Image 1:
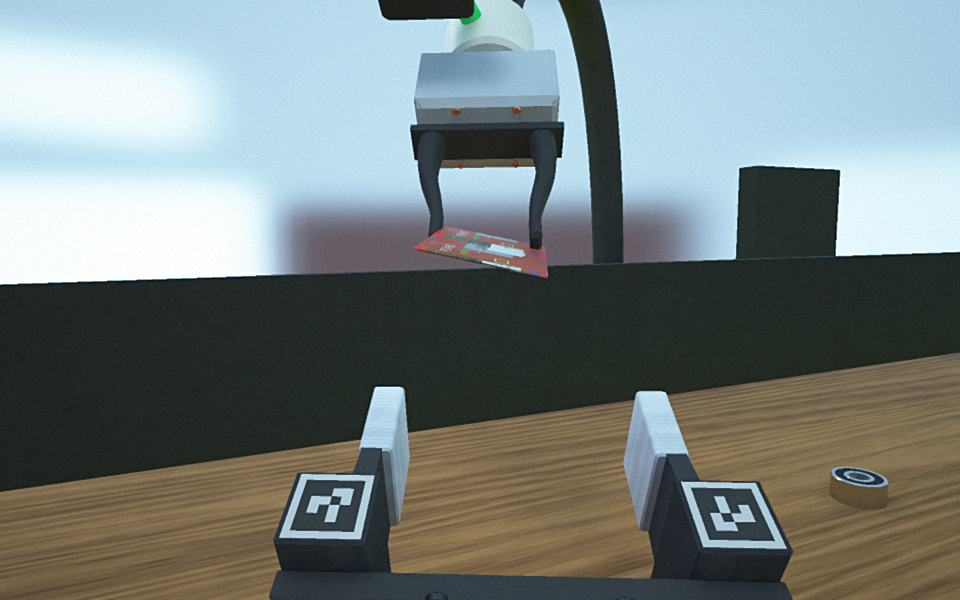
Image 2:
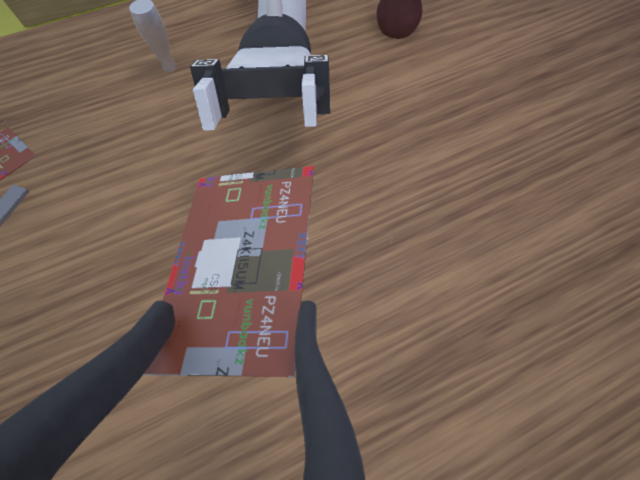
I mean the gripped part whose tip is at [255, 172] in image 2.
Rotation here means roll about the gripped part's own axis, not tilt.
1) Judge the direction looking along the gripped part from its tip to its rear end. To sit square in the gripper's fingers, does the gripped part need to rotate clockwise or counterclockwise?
Counterclockwise

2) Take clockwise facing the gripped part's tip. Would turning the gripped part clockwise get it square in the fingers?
No

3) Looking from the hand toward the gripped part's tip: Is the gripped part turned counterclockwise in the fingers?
Yes
